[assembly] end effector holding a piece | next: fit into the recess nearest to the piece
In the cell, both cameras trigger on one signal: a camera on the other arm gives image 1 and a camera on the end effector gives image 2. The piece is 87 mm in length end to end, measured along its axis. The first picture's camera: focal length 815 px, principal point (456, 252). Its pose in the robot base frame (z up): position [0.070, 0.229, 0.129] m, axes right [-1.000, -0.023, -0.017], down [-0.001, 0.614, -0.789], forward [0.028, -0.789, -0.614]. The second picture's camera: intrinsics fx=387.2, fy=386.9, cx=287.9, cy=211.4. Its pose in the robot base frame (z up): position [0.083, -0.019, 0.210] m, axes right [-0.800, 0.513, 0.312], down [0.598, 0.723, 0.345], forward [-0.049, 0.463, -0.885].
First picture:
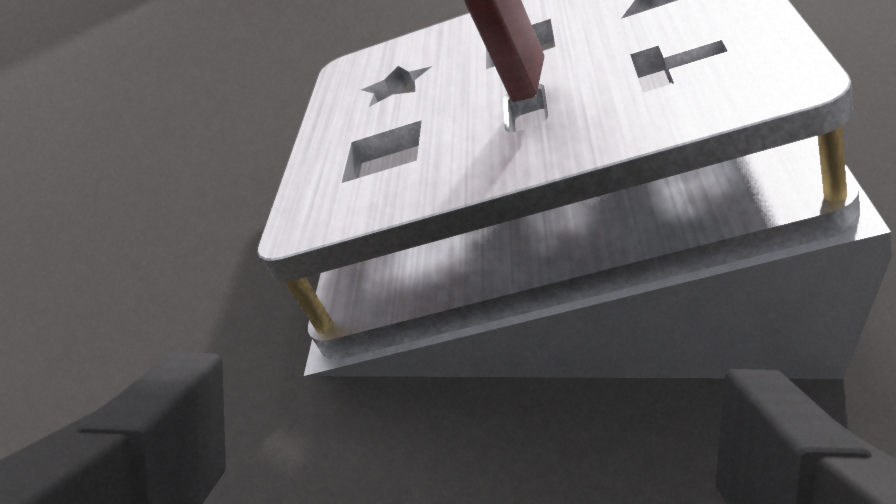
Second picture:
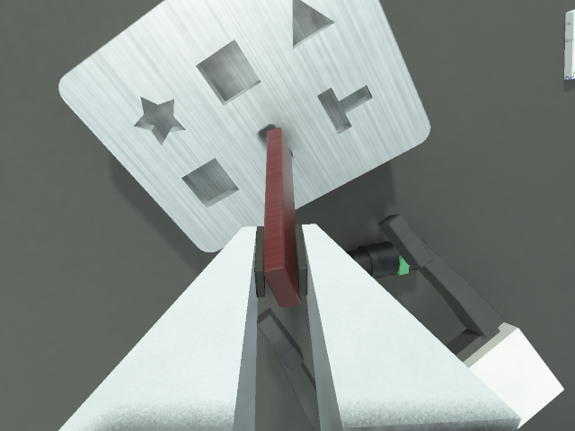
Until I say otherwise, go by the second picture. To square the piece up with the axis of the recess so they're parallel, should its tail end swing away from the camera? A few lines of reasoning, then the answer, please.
If it were straight, the piece would be seen about 22° from end-on
It's seen about 29° from end-on
Its tail end leans 29 - 22 = 7° away from the camera, so its tip points towards the camera
=> no
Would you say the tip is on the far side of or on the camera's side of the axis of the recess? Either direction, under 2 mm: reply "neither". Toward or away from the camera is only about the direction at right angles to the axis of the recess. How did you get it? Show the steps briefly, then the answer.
The second picture: tip at (279, 144), recess at (276, 145)
The first picture: tip at (528, 79), recess at (524, 107)
Let g be the gap along the axis, d the offset away from the second picture's camera, and s the offset to the right in the second picture
s ≈ 1.7 mm
In the second picture it looks -0.4 mm out along the axis: 0.37 g + 0.93 d - 0.01 s = -0.4
In the first picture it looks 6.2 mm out along the axis: 0.89 g - 0.37 d - 0.27 s = 6.2
Solving: g = 6.3 mm, d = -2.9 mm
=> camera's side
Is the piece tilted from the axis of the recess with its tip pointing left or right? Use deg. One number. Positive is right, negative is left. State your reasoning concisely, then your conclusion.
Tip at (279, 144)
50 mm back along its center line: (280, 211)
If it were straight, that would be at (282, 196)
The difference has a component of 1.6 px left
At about 2.75 px/mm, that's 1.6 / 2.75 = 0.6 mm
Its tail end leans asin(0.6 / 50) = 1° that way, so its tip points right
=> 1
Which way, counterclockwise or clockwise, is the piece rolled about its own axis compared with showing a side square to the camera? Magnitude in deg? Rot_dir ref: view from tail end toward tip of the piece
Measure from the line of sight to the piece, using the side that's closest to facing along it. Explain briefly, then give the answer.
Across its tip, its midline runs from (273, 146) to (285, 143)
Square to the camera, that would run from (273, 144) to (286, 144)
So it's rolled about 17° counterclockwise
=> 17 degrees counterclockwise
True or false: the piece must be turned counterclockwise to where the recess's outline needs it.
True
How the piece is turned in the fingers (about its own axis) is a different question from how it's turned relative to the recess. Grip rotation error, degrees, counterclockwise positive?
+16°
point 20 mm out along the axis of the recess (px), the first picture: (500, 36)
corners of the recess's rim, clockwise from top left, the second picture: (256, 133), (273, 123), (295, 157), (278, 166)
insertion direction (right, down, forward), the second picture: [-0.04, -0.52, 0.85]
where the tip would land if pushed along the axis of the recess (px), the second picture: (279, 140)
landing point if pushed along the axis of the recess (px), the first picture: (535, 100)
